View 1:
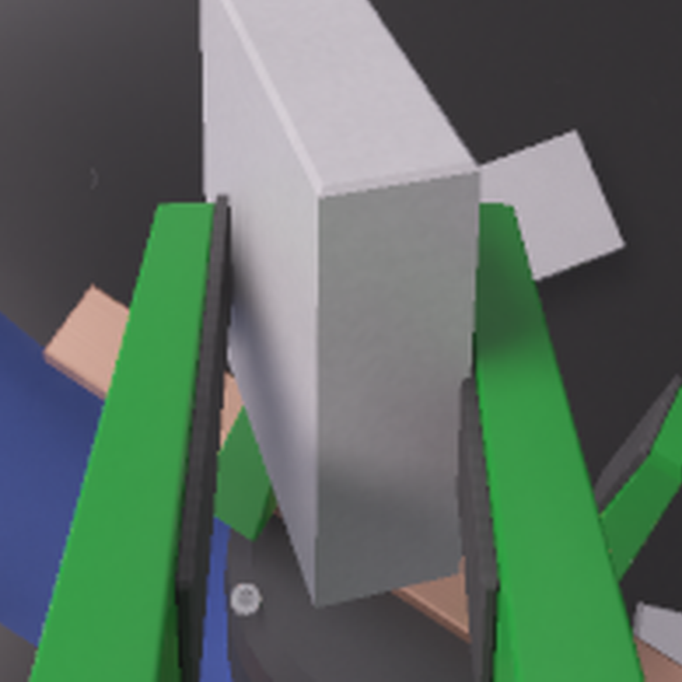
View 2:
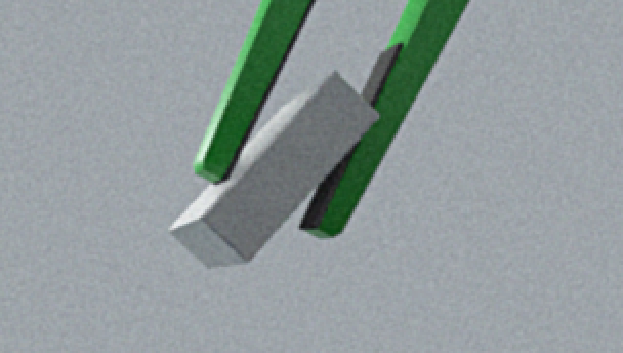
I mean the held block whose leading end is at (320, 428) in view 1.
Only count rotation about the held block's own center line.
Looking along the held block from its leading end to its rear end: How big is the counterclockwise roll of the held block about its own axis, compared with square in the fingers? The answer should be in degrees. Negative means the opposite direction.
-16.6
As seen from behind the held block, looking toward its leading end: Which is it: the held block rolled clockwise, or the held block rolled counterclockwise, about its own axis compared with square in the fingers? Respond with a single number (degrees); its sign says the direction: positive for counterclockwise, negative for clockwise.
16.6
